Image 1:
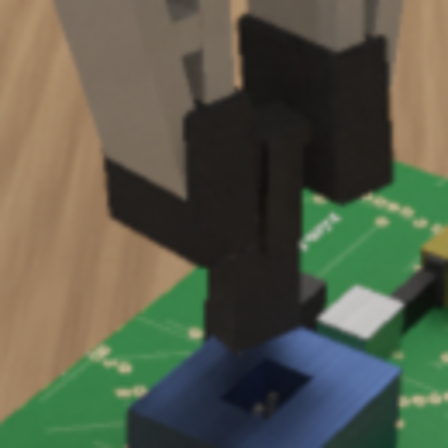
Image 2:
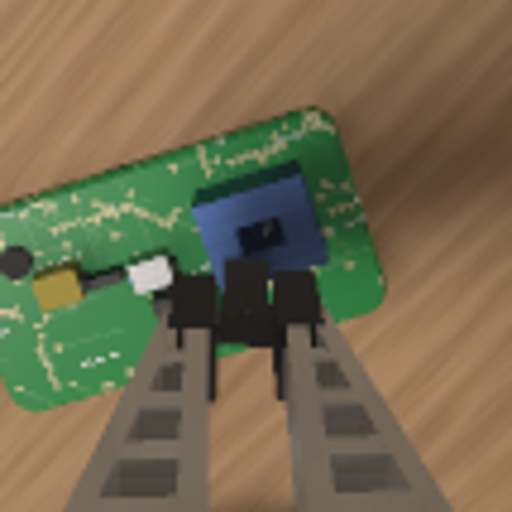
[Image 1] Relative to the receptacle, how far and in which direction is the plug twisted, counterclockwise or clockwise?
It's twisted 23° clockwise.
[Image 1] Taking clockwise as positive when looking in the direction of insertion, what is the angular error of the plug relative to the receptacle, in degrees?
23°
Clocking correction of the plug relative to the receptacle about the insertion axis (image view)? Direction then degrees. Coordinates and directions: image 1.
CCW 23 deg
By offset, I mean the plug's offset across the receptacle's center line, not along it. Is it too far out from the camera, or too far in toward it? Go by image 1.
Too far out from the camera, 6.6 mm.
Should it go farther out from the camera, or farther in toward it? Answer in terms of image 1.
Farther in toward the camera, 6.6 mm.
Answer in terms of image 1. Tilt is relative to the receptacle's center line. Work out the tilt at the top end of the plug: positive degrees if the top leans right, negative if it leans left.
-2°
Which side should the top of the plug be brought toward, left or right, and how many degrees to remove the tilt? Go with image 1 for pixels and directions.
Right, 2°
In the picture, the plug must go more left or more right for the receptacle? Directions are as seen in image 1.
More right
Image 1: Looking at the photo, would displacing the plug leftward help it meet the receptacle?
No
